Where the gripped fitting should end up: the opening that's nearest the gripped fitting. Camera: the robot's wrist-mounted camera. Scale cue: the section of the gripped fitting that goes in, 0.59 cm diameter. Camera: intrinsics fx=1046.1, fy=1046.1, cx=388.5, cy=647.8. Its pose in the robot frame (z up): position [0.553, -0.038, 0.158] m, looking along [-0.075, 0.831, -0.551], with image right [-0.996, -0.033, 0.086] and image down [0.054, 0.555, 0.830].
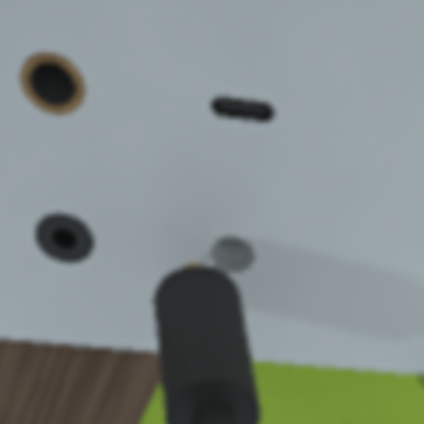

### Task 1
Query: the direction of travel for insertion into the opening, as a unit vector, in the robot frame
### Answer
[0.00, 0.00, -1.00]
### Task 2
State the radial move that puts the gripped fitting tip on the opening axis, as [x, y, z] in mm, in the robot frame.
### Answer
[-5.9, -0.5, 0.0]
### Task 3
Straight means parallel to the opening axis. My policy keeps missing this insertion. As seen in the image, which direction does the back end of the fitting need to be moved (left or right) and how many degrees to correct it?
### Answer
Left, 6 degrees
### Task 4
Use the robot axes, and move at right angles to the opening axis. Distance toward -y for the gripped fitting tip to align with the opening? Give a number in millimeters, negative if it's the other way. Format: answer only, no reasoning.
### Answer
0.5
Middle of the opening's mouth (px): (232, 256)
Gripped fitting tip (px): (193, 272)
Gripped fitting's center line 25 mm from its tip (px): (208, 383)
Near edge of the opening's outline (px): (232, 237)
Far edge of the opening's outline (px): (231, 274)
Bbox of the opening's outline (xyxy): [210, 237, 254, 275]
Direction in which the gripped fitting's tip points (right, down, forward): [-0.19, -0.82, 0.54]
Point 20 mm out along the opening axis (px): (232, 342)
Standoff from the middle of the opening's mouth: 3.0 mm
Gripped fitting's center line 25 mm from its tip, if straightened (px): (190, 384)
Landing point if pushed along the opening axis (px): (194, 260)
